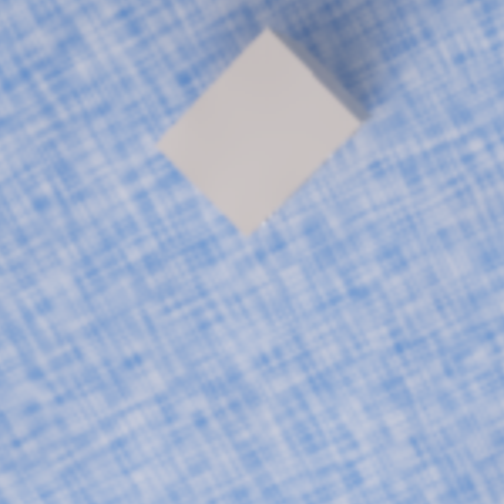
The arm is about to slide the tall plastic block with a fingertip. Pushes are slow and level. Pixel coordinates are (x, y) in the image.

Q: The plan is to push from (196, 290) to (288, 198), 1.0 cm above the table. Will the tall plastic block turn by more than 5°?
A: Yes
